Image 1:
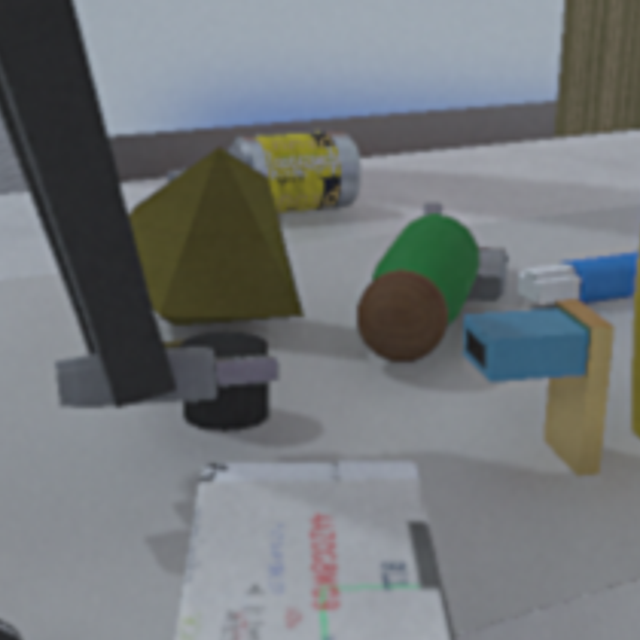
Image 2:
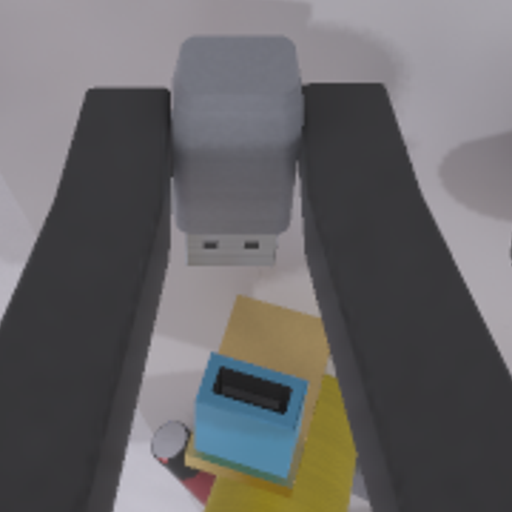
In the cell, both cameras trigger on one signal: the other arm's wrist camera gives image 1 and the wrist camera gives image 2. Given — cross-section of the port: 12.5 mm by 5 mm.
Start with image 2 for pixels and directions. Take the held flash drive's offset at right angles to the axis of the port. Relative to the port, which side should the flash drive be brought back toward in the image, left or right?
Right

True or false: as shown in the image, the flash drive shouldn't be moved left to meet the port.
True

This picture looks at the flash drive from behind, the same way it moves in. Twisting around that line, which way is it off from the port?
Counterclockwise.
